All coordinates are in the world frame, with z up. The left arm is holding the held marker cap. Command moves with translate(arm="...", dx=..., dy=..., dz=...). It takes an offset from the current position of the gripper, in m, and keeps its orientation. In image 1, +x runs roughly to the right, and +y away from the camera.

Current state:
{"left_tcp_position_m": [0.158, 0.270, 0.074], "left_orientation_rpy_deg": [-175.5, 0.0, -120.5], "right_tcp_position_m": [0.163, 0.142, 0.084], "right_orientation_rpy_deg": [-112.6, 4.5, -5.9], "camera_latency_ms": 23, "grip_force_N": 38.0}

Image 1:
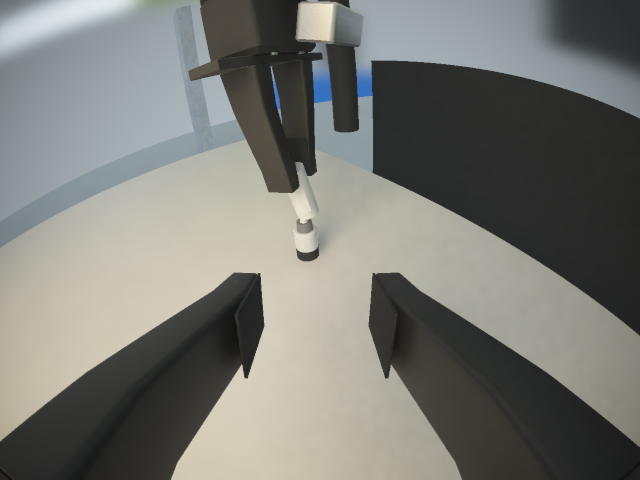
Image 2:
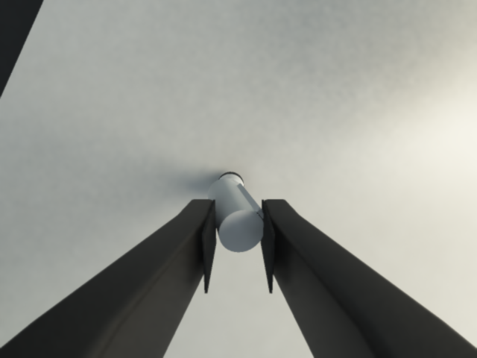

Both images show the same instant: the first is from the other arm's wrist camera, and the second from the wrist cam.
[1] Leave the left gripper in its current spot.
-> translate(arm="left", dx=0.000, dy=0.000, dz=0.000)
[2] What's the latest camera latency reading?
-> 23 ms
